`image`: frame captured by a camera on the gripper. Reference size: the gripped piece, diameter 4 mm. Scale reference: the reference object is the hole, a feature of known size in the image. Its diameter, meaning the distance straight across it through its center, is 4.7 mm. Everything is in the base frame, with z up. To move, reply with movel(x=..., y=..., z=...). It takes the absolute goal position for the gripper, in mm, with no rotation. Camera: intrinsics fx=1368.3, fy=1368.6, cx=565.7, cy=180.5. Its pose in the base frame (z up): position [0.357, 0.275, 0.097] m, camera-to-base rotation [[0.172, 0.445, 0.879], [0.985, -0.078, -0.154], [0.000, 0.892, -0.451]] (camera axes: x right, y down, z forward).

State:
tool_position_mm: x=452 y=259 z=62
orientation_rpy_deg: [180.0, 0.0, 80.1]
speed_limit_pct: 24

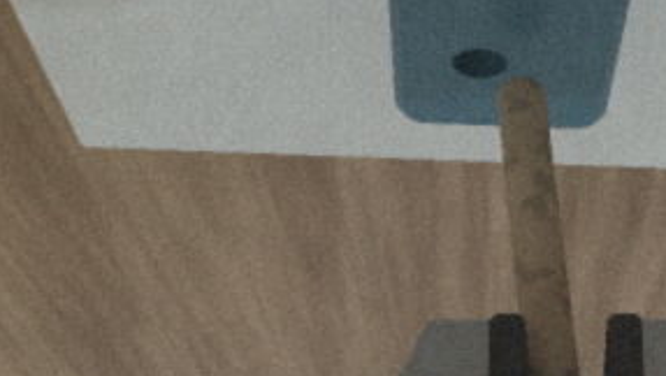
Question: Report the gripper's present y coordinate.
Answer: 259

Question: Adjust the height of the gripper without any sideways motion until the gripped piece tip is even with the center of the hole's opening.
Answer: movel(x=452, y=259, z=60)

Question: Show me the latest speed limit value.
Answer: 24%

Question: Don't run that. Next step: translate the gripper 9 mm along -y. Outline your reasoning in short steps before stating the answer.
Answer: Now at x=452 y=259 z=62
Move by x=0 y=-9 z=0
x: 452 + 0 = 452
y: 259 - 9 = 250
z: 62 + 0 = 62
Final answer: movel(x=452, y=250, z=62)
